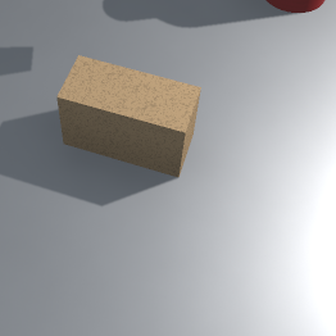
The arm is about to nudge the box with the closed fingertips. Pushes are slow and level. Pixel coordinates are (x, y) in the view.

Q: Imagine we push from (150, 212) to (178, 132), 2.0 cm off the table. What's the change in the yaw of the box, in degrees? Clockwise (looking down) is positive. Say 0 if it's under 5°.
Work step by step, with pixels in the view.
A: In the view, it goes mostly up.
The center of mass is at (129, 116).
The push's line passes right of the center of mass.
Pushing up, right of the center of mass, turns it counterclockwise.
Answer: -33
